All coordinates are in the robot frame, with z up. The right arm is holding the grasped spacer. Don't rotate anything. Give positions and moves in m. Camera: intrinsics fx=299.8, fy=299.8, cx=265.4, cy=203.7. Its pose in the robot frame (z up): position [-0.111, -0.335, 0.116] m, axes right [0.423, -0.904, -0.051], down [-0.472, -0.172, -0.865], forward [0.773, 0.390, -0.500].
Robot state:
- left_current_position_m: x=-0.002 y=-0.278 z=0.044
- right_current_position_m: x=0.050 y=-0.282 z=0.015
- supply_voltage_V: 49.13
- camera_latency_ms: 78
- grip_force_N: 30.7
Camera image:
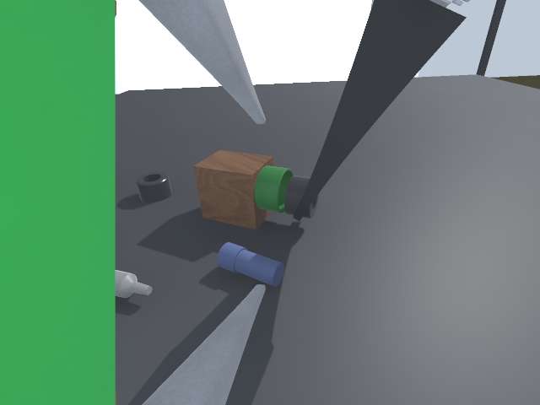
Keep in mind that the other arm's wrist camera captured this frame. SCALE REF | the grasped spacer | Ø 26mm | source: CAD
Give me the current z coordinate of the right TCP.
0.015
